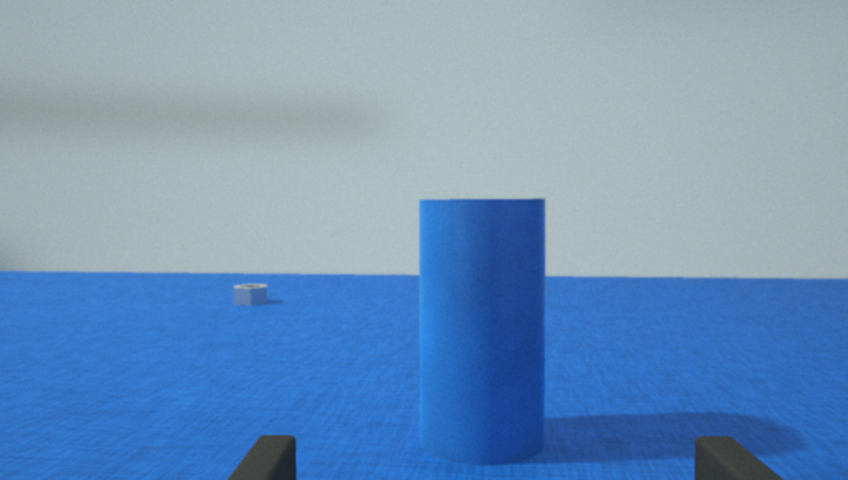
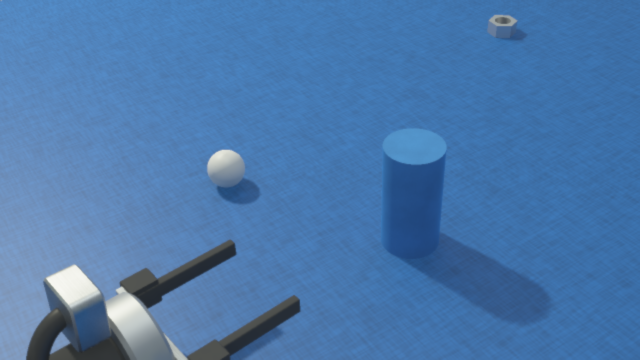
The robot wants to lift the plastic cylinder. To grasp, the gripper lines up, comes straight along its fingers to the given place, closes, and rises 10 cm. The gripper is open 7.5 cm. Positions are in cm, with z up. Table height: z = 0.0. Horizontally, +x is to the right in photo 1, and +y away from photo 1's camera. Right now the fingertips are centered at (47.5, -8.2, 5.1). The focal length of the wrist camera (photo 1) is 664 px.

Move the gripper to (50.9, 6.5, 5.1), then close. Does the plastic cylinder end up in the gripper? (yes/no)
no

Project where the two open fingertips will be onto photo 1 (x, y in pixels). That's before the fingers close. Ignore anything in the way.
(447, 325) and (630, 324)

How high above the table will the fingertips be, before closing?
5.1 cm

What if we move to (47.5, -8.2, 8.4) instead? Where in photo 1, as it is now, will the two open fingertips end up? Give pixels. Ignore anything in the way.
(294, 299) and (696, 298)

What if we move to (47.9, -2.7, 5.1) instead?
(349, 387) and (625, 387)

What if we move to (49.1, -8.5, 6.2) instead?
(377, 417) and (786, 418)

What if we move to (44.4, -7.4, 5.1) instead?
(150, 453) and (522, 454)

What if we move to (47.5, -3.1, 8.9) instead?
(331, 250) and (617, 249)

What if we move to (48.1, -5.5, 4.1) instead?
(344, 462) and (670, 463)

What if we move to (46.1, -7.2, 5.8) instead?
(239, 415) and (605, 416)
